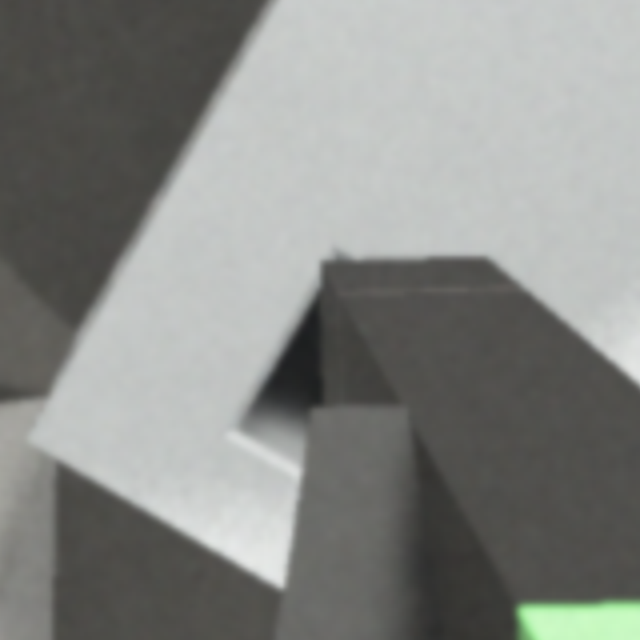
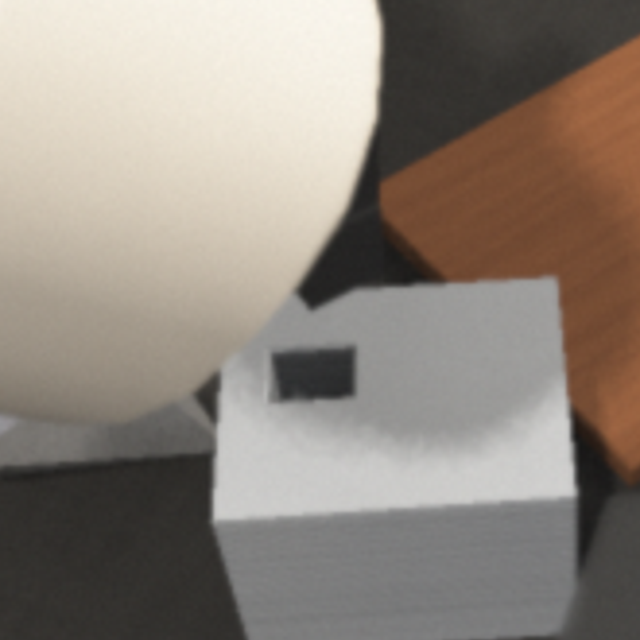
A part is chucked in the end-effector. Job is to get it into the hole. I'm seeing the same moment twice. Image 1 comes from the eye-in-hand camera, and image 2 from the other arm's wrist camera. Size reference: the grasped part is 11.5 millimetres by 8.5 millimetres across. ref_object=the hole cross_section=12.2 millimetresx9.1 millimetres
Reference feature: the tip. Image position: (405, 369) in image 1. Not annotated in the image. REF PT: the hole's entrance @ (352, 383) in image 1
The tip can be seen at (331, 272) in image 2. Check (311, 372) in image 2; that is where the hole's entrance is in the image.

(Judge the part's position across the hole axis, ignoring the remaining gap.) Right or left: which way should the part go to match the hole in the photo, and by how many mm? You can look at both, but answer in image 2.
Left, 5.3 mm

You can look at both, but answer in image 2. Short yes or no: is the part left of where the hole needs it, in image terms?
No

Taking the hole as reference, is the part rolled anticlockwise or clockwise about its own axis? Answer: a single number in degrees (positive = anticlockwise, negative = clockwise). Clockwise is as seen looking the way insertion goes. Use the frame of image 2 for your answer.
31.6

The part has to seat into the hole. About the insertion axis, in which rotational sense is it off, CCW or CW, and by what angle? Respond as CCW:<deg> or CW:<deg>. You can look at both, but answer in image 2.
CCW:31.6
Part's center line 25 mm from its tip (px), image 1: (460, 455)
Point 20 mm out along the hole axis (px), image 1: (360, 454)
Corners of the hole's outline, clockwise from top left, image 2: (269, 350), (353, 345), (353, 395), (267, 401)
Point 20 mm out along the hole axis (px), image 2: (293, 285)
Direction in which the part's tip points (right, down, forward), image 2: [-0.07, 0.62, 0.78]
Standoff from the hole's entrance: 21.6 mm
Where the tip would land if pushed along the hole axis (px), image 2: (347, 368)
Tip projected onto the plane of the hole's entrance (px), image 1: (390, 304)

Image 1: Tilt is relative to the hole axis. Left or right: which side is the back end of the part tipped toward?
Right

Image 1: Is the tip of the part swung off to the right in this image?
No.
